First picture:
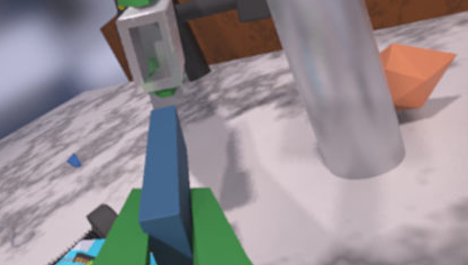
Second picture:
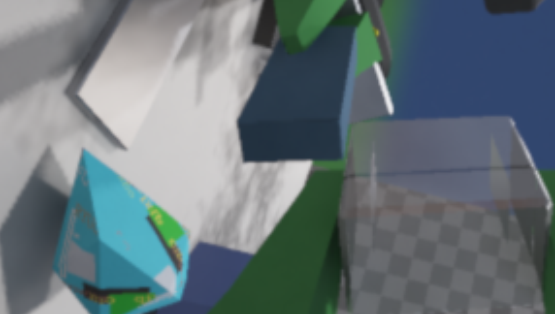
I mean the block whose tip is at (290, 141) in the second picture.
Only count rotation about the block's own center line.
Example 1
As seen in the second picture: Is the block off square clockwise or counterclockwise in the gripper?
clockwise

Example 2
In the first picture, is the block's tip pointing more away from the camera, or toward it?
away
